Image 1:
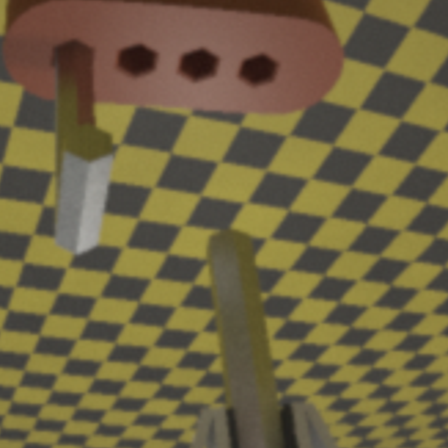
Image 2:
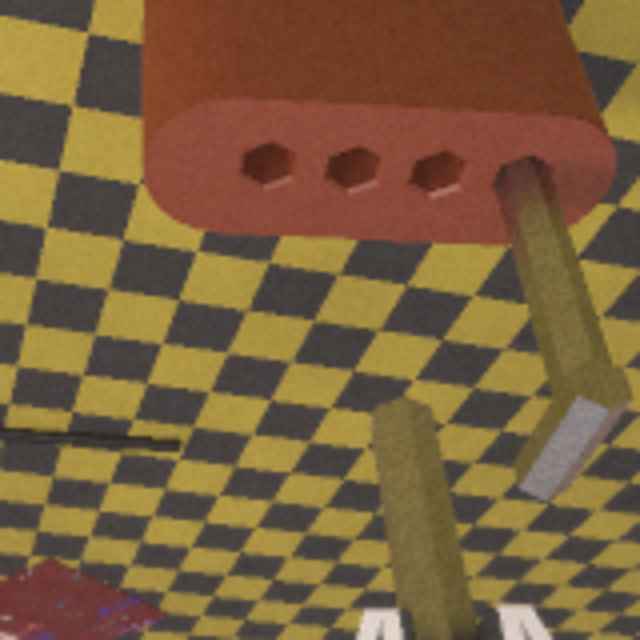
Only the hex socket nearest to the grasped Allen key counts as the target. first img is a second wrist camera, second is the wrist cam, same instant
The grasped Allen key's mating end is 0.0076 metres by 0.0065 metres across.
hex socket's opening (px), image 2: (354,170)
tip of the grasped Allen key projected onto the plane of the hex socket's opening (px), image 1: (195,65)
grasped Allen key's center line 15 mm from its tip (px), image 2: (419,522)
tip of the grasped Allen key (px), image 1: (227,239)
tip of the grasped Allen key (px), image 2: (400,415)
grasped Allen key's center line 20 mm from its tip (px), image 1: (246,360)
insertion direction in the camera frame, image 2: [-0.01, -0.80, 0.59]
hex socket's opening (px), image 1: (198,65)
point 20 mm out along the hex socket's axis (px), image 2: (372,279)
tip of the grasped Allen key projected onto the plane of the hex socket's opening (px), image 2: (358,171)

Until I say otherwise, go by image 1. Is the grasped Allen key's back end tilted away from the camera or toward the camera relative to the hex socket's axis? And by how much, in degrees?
away, 6°

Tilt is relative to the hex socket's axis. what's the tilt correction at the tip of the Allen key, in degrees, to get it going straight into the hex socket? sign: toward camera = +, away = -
-6°
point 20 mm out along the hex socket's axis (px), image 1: (213,141)
